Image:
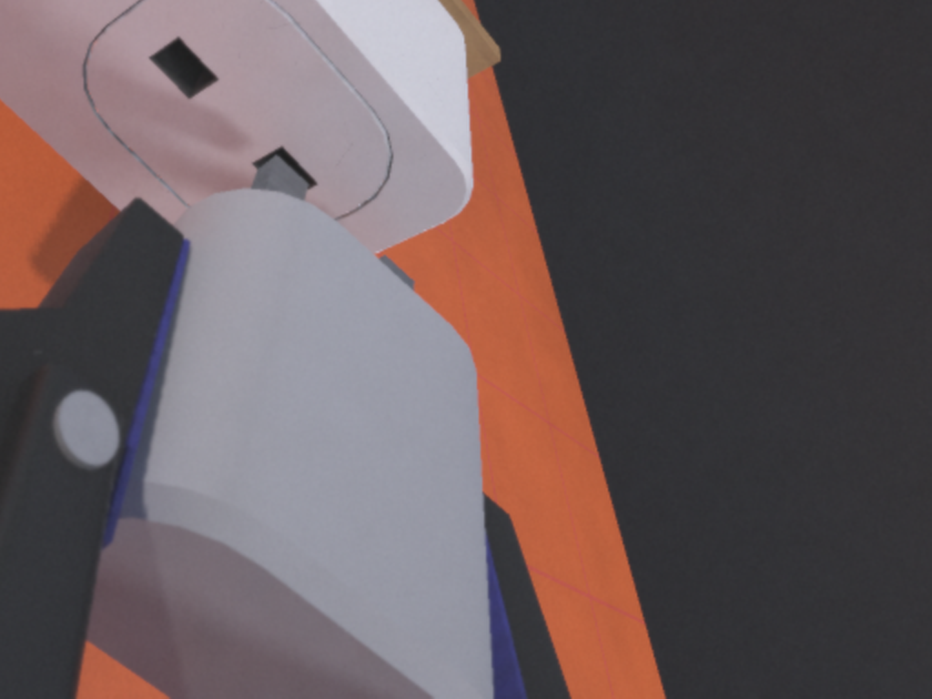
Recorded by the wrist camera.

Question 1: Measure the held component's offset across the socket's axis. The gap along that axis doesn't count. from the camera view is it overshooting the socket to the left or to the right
to the right
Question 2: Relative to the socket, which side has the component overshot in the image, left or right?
Right
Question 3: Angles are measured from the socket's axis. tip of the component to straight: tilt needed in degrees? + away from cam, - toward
-3°
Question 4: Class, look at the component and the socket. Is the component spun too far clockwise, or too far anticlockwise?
anticlockwise
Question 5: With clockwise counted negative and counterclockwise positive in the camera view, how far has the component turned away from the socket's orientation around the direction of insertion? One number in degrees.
+6°
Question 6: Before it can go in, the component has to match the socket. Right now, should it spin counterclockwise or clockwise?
clockwise
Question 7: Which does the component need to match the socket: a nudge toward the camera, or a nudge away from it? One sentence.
It needs a nudge toward the camera.
